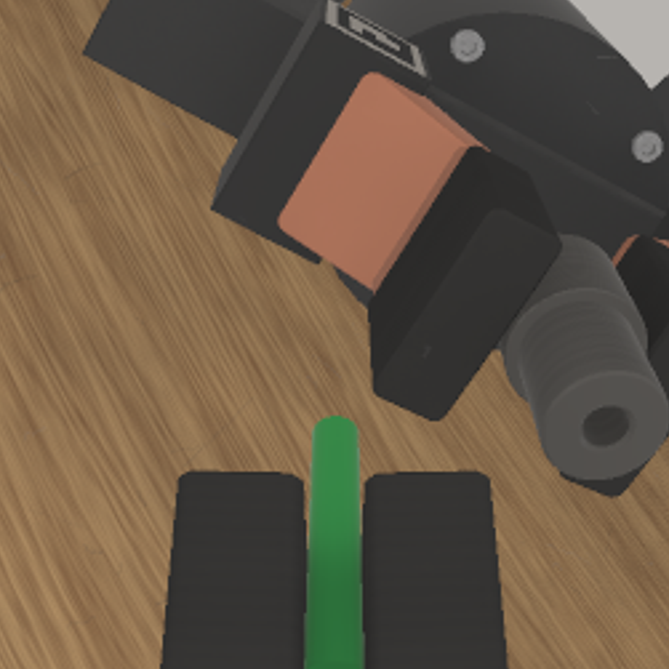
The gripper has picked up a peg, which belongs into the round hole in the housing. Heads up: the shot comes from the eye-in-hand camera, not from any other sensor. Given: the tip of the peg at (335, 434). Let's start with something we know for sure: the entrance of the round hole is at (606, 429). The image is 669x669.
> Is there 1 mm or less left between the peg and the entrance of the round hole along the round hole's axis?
Yes
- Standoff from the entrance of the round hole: 0 mm
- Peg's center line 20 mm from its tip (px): (334, 577)
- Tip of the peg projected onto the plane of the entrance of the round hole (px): (335, 432)
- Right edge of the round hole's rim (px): (630, 423)
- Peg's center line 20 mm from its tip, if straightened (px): (335, 566)
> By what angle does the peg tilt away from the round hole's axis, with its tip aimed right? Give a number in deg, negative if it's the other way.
1
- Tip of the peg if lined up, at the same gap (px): (607, 430)
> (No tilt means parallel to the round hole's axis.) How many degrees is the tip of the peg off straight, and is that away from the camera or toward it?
4°, toward the camera
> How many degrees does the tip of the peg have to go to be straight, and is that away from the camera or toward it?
4°, away from the camera
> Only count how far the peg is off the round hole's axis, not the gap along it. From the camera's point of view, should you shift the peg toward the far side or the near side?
The far side
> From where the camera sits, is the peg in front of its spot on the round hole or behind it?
in front
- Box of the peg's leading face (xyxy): [312, 416, 358, 451]
